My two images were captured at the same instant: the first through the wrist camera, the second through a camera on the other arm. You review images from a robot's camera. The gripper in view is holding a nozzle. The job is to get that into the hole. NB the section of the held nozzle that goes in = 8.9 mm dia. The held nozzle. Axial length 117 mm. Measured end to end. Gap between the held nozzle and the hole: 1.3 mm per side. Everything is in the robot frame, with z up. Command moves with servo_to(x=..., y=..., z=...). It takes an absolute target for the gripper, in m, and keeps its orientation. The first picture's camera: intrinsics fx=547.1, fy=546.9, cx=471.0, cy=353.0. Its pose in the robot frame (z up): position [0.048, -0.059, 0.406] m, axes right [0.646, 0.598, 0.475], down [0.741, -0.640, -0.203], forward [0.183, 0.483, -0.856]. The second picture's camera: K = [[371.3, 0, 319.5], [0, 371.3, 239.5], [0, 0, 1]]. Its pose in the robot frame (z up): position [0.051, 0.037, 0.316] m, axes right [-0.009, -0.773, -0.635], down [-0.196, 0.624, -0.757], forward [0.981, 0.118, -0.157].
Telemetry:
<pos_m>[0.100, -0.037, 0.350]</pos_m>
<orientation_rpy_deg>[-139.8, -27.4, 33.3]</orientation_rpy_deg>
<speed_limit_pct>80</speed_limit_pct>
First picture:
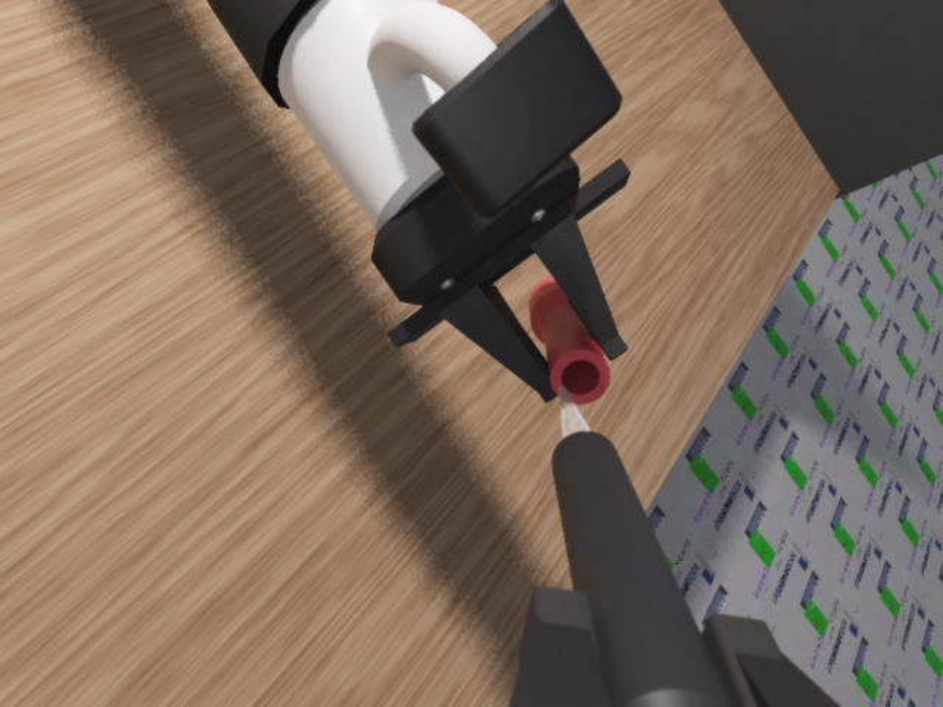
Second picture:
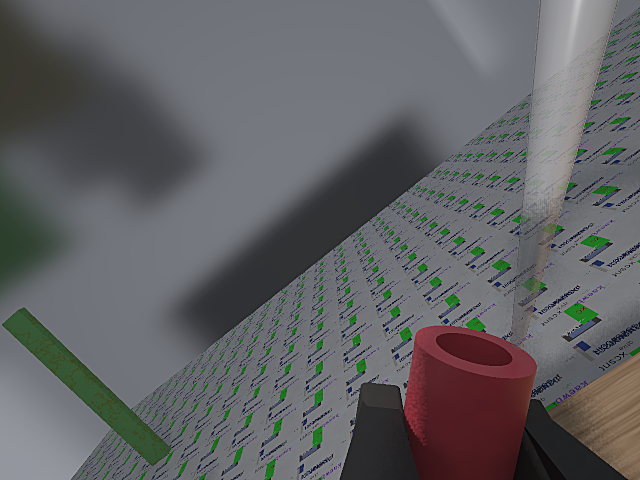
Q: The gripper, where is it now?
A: [0.100, -0.037, 0.350]
